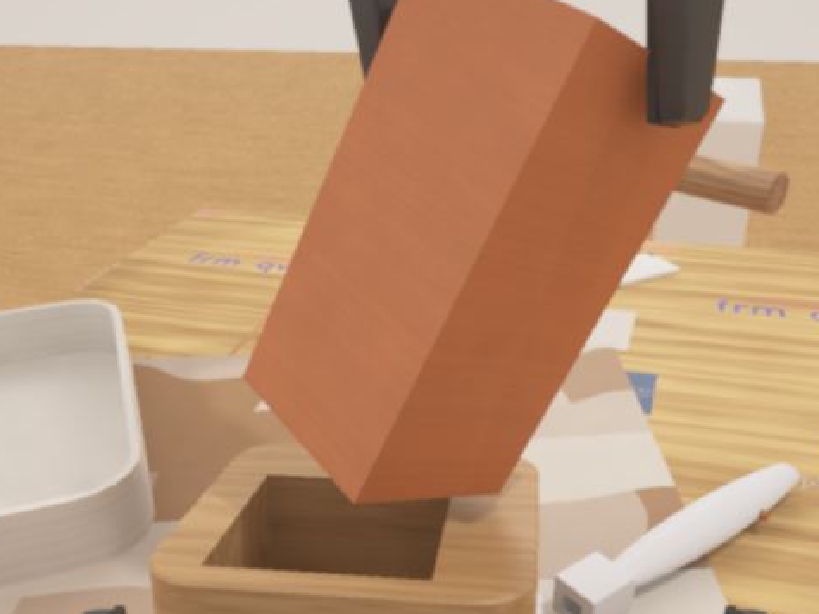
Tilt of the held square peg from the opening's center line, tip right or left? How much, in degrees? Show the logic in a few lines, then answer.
Tip at (373, 436)
50 mm back along its center line: (486, 206)
If it were straight, that would be at (367, 176)
The difference has a component of 116.5 px right
At about 5.59 px/mm, that's 116.5 / 5.59 = 20.8 mm
Its tail end leans asin(20.8 / 50) = 25° that way, so its tip points left
=> 25° left
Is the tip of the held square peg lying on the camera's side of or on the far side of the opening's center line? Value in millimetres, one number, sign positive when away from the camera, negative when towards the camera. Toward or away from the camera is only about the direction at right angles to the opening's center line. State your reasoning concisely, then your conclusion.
Tip at (373, 436), opening at (339, 520)
Gap along the axis ≈ 14.7 mm
Pushed straight in, it lands at (374, 504)
Its miss has a component of 15.1 px away from the camera
Scale that way ≈ 2.17 px/mm
Offset = 15.1 / 2.17 = 7.0 mm
=> 7.0
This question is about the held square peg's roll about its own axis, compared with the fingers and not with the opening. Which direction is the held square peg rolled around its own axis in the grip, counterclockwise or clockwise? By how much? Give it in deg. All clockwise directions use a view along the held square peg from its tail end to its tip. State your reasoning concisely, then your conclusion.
Across its tip, its midline runs from (320, 382) to (432, 498)
Square in the fingers, that would run from (316, 382) to (437, 498)
So it's rolled about 3° clockwise
=> 3° clockwise
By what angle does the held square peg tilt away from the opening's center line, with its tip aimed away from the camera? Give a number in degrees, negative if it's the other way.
7
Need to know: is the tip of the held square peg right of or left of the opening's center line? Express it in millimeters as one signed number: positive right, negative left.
7.0
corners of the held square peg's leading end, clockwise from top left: (242, 377), (387, 387), (499, 494), (353, 503)
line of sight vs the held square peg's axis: 65°
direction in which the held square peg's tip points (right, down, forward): [-0.42, 0.83, 0.37]
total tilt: 26°
